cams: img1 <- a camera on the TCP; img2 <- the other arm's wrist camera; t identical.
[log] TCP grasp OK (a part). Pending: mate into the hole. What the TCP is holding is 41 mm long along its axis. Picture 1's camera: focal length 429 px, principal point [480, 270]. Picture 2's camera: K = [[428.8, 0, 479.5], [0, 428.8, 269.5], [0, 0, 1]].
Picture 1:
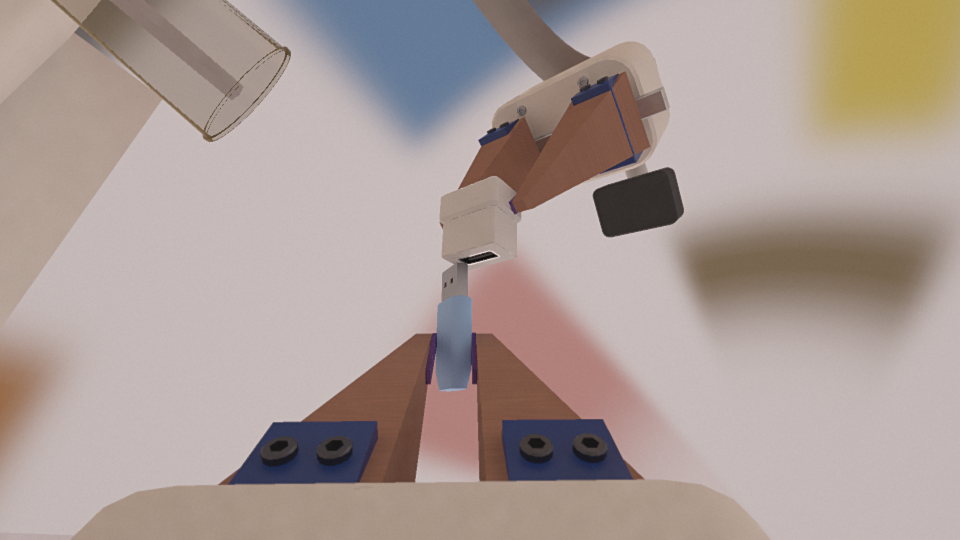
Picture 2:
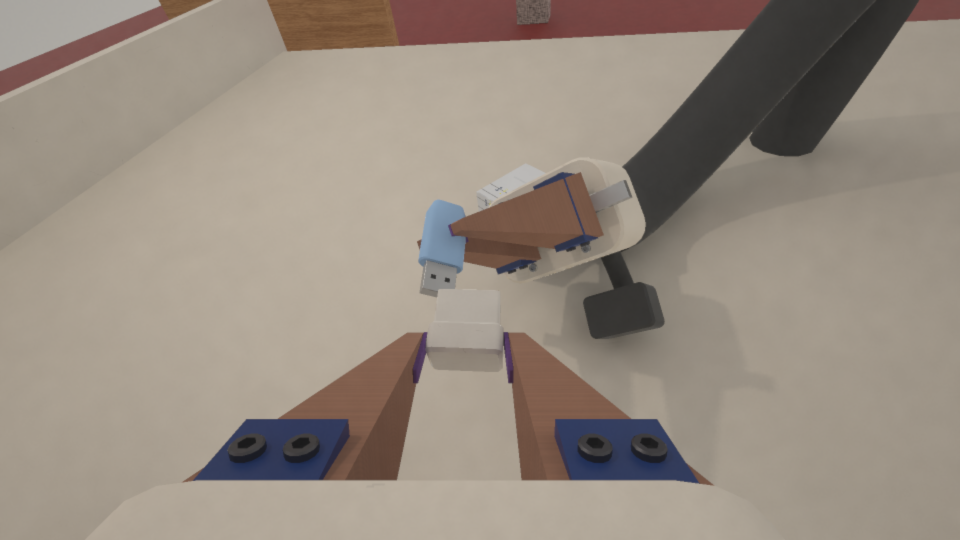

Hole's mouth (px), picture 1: [478, 257]
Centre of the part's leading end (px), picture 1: [454, 268]
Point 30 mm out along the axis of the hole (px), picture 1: [476, 348]
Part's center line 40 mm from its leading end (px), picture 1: [452, 386]
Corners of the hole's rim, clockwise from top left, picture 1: [459, 259], [490, 250], [499, 256], [468, 264]
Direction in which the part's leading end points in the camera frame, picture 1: [0.00, -0.94, 0.34]
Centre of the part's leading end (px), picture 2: [436, 294]
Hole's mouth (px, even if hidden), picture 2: [470, 299]
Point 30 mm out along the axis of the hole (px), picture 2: [476, 235]
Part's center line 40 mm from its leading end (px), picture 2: [447, 208]
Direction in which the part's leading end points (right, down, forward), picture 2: [-0.06, 0.85, -0.53]
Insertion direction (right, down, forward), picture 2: [-0.06, 0.82, -0.57]
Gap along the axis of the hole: 0.3 mm
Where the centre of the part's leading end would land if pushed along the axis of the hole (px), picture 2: [436, 295]
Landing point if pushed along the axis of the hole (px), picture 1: [454, 267]
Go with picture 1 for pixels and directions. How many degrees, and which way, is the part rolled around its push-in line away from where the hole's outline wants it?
25° counterclockwise.
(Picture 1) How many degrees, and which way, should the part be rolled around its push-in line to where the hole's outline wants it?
25° clockwise.
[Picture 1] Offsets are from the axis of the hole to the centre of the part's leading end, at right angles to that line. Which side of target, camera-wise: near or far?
Far.
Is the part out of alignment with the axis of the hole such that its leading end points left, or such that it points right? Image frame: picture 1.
Left
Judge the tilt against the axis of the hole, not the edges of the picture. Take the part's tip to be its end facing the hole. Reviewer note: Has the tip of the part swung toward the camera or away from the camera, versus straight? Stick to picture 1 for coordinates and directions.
The tip has swung 2° toward the camera.
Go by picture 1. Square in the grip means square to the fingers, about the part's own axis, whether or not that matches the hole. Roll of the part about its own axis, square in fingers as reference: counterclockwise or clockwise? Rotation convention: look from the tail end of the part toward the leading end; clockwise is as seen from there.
Clockwise
